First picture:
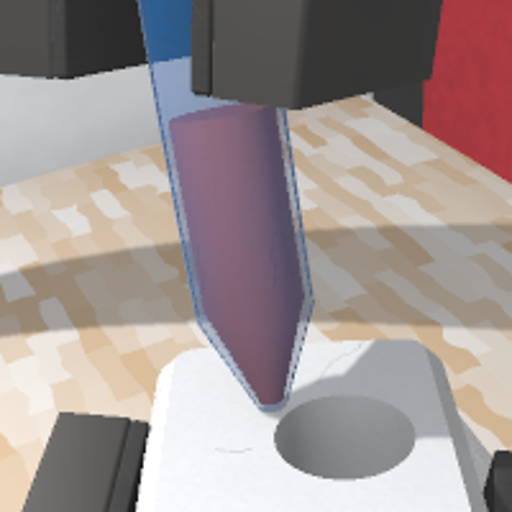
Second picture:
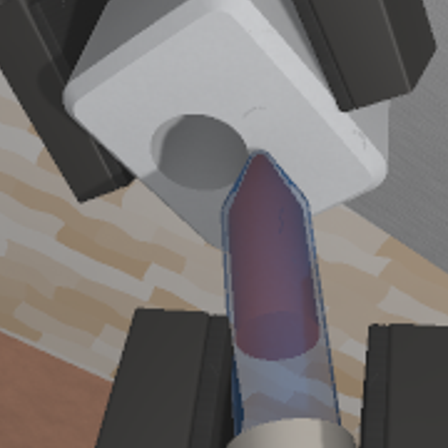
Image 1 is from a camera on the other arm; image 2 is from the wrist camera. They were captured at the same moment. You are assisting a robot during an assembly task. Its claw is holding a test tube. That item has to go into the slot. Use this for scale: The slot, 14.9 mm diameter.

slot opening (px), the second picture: [199, 153]
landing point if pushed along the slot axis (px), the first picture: [272, 409]
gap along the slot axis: 0 mm
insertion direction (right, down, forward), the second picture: [0.05, -0.76, 0.65]
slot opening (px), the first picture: [344, 434]
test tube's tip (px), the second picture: [259, 157]
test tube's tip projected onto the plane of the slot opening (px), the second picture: [260, 155]

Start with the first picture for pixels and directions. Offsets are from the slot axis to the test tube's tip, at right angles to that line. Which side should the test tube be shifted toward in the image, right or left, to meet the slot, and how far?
Right, 8 mm

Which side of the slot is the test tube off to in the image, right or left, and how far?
Left, 8 mm

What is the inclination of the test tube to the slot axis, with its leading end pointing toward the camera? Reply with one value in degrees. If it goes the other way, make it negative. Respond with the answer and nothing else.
9
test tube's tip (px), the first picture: [272, 406]
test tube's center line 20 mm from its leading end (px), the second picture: [270, 261]

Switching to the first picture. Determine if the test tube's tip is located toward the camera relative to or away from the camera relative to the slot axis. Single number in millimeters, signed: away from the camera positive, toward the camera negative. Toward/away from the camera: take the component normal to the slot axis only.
5
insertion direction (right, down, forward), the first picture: [0.00, 0.81, 0.58]

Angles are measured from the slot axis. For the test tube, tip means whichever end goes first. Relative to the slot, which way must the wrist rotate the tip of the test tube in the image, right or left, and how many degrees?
Left, 6 degrees

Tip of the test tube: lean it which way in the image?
Left

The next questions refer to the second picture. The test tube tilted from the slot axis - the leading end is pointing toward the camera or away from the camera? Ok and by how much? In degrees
1° toward

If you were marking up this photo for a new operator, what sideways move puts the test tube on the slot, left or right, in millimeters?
Left, 9 mm

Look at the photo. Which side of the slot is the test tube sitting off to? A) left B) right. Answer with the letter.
B
